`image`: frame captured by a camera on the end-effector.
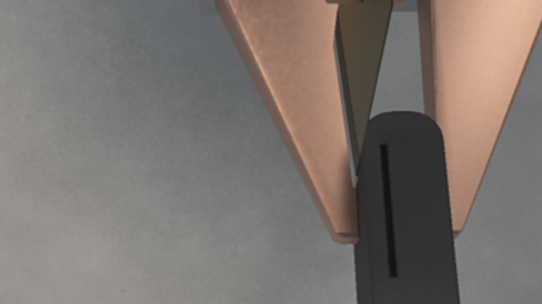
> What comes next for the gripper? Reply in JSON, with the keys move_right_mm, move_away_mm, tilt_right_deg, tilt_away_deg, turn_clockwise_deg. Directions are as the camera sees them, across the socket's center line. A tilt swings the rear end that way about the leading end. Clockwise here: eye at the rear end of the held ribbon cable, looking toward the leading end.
{"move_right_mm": 11.9, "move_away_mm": -2.3, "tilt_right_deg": 0, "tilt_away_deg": 0, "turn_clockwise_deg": 4}
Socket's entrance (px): (388, 208)
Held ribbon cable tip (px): (343, 114)
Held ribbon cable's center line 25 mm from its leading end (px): (357, 24)
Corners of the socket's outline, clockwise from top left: (380, 144), (387, 143), (397, 276), (390, 276)
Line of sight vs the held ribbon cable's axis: 31.3°
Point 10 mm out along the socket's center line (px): (395, 185)

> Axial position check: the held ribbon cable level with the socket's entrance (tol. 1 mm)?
No
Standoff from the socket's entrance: 27 mm
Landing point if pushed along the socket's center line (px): (332, 185)
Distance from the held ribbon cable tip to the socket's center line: 12 mm
